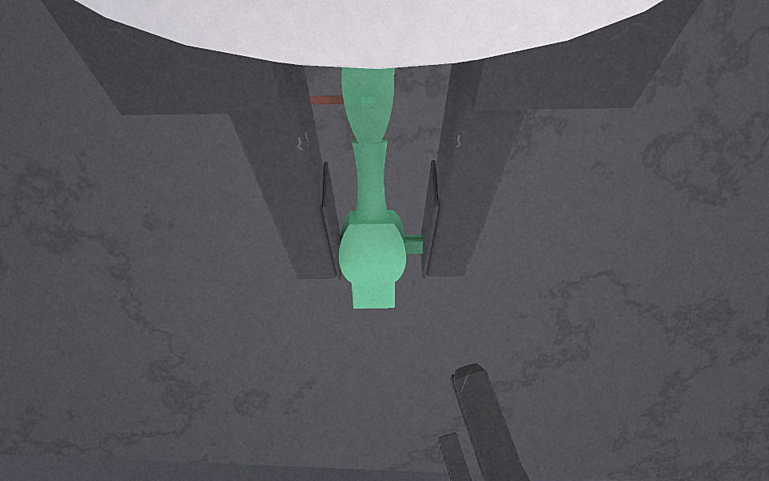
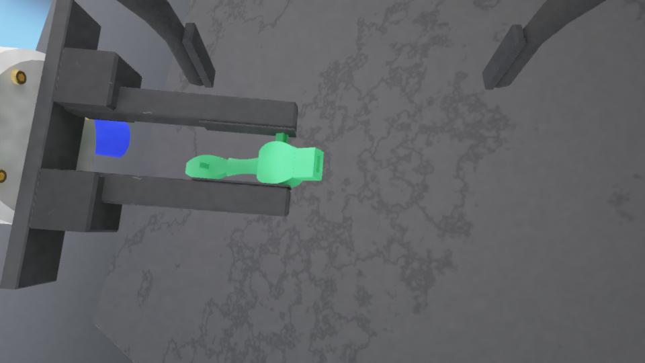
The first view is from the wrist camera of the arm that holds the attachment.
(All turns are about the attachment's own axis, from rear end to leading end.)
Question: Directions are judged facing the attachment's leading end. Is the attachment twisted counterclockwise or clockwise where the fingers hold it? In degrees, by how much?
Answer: 0.0 degrees
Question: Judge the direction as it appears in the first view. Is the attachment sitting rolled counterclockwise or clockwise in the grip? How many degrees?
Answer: 0.0 degrees
